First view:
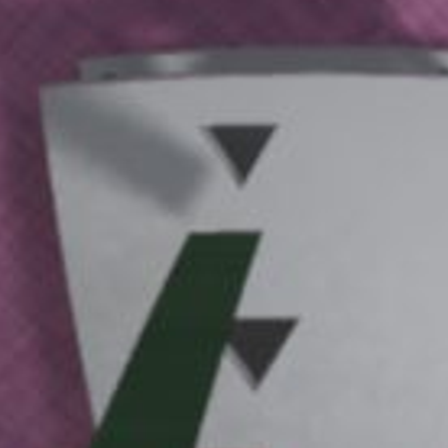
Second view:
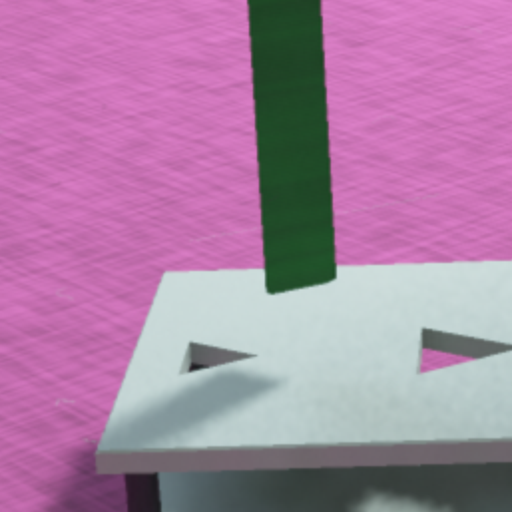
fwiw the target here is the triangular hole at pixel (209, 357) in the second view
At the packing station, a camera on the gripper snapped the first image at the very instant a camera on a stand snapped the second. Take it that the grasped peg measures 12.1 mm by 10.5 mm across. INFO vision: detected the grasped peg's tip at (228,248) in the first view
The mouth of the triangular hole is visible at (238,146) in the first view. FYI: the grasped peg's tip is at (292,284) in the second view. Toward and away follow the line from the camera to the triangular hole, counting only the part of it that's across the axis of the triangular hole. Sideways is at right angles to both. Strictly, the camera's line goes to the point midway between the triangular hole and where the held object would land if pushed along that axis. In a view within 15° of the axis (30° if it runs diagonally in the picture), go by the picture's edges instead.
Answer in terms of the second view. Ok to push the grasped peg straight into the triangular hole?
No. Swing the grasped peg's rear end 3° toward the viewer, pivoting on its tip. Move the grasped peg 14 mm to the left and 2 mm away from the viewer. Then push it straight in.
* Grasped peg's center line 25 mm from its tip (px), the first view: (200,320)
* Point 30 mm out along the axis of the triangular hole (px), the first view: (195,210)
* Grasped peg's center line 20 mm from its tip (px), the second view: (284,160)
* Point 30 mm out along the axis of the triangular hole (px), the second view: (194,176)
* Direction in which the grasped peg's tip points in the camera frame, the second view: [0.04, 0.97, 0.25]
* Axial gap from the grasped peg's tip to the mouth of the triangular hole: 12 mm
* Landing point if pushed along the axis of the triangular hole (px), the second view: (297,354)
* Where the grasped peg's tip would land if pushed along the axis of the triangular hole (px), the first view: (242,221)
